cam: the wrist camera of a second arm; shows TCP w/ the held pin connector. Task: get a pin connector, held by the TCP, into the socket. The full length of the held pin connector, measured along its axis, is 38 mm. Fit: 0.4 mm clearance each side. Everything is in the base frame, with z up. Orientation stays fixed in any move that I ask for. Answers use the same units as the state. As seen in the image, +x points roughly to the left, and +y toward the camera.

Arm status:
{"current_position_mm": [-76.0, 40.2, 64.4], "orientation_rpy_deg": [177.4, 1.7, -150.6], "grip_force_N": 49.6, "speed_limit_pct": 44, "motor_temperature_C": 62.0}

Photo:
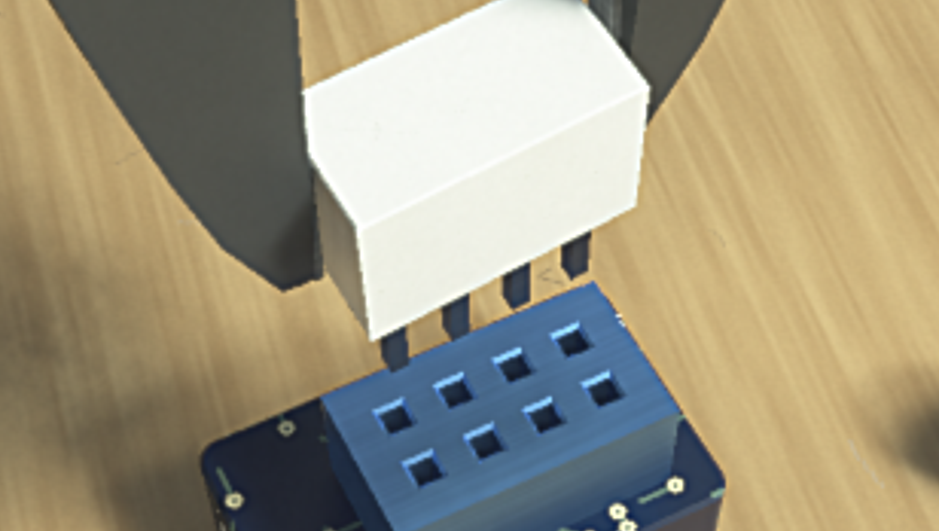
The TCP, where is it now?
[-76.0, 40.2, 64.4]

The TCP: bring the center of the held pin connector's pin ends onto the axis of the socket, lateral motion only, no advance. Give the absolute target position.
[-79.5, 48.4, 64.4]
